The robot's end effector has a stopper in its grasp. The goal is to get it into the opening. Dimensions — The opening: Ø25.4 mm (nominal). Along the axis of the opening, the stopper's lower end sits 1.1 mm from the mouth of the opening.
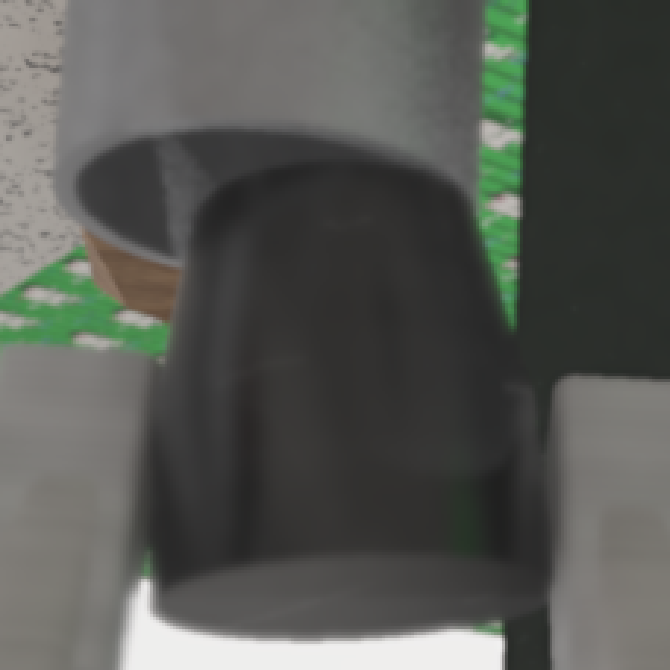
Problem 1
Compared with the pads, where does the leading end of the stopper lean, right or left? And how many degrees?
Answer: Left, 6°
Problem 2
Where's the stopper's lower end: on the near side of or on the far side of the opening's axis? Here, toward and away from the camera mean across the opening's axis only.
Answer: Near side
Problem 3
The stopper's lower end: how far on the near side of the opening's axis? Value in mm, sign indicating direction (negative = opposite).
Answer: 1.7
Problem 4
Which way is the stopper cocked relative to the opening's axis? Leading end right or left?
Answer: Left
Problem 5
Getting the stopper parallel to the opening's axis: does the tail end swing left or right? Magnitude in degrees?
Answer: Left, 6°
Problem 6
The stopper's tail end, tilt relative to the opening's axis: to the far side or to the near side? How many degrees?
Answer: Near side, 2°
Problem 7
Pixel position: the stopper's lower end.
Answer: (334, 222)
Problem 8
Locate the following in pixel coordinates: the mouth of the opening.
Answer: (267, 209)
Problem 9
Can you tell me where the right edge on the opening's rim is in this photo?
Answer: (454, 225)
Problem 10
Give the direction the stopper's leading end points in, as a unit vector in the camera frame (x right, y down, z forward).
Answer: [-0.07, -0.98, 0.17]
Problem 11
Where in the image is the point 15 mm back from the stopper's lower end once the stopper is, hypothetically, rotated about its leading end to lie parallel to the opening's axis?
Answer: (323, 441)
